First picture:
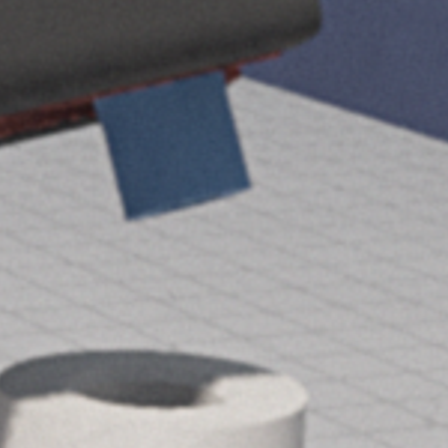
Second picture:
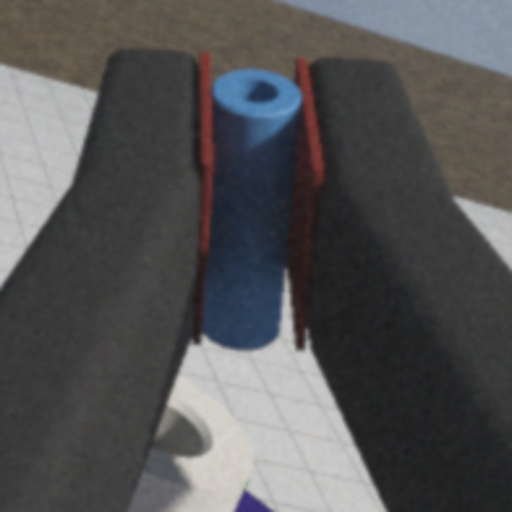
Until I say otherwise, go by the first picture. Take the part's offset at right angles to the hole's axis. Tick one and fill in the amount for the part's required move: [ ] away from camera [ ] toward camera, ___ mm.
Away from camera, 3.0 mm
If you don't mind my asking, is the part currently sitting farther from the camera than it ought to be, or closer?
closer
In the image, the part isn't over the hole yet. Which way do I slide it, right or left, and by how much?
Left, 2.0 mm
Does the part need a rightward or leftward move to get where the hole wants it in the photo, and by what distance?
Leftward, 2.0 mm
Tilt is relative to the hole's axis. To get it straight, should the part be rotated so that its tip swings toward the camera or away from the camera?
Away from the camera
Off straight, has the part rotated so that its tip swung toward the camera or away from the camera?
Toward the camera
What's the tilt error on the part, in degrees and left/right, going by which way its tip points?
17° right
